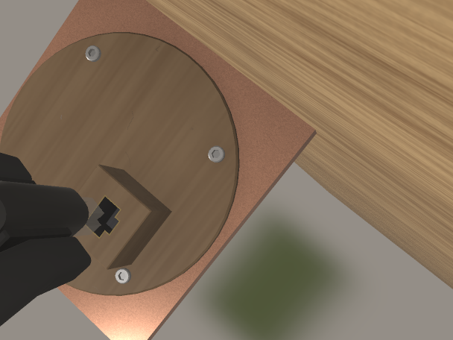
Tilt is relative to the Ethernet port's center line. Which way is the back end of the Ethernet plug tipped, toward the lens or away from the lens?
Toward the lens
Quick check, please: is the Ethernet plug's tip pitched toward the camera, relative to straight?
No
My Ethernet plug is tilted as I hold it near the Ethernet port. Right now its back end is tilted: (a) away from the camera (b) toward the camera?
b
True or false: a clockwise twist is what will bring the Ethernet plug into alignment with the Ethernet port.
False
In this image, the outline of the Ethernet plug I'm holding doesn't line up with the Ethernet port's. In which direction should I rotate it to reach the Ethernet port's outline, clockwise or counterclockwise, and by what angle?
Counterclockwise, 11.1°.
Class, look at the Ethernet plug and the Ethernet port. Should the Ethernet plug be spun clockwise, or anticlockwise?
anticlockwise
